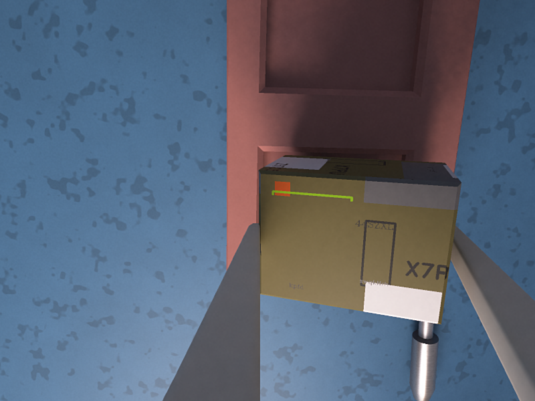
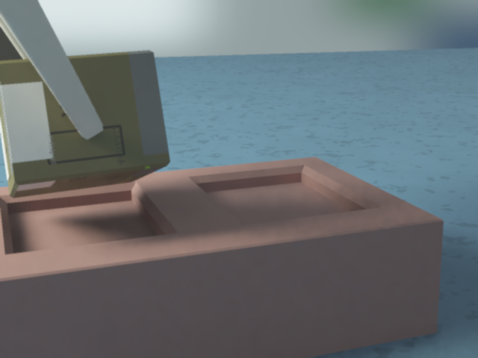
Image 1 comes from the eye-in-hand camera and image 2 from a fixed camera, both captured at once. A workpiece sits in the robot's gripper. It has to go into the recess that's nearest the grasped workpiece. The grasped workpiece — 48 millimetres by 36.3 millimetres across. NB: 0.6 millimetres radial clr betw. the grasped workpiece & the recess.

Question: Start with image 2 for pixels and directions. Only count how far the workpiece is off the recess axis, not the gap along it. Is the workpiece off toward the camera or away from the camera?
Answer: toward the camera
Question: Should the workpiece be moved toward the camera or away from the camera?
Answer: away from the camera
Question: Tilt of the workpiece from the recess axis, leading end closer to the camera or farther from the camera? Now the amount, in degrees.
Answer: Closer, 18 deg
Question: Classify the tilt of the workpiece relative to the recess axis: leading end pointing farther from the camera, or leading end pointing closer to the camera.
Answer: Closer
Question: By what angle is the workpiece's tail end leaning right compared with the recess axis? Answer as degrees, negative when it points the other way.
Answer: -4
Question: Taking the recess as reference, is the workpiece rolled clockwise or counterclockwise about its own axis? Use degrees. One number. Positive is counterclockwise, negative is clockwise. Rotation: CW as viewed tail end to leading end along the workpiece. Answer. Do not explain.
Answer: 1
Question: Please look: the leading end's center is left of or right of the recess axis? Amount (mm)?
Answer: Right, 1.3 mm
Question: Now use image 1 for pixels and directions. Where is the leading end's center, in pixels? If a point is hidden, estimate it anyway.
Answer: (356, 213)
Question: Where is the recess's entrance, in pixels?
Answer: (332, 207)
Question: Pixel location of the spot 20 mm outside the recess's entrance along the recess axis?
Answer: (345, 224)
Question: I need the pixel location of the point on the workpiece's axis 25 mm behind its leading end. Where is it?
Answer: (349, 241)
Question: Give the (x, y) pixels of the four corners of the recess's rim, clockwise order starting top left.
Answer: (263, 151), (408, 155), (396, 258), (260, 256)
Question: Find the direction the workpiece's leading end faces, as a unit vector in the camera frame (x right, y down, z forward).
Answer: [0.30, -0.25, 0.92]
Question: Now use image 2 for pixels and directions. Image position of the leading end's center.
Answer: (83, 183)
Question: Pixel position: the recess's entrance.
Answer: (80, 212)
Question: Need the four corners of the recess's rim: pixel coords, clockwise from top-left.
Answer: (6, 196), (131, 184), (168, 231), (13, 250)
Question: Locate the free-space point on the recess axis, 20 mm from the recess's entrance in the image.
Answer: (75, 141)
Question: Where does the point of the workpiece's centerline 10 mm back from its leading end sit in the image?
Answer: (78, 146)
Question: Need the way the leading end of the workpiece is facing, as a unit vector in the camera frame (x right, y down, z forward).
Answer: [0.15, 0.99, -0.04]
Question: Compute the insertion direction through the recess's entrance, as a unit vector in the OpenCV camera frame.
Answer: [0.01, 0.97, 0.26]
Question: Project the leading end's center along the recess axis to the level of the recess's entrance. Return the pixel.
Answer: (86, 218)
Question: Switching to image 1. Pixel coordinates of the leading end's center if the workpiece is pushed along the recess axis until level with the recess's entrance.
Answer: (349, 205)
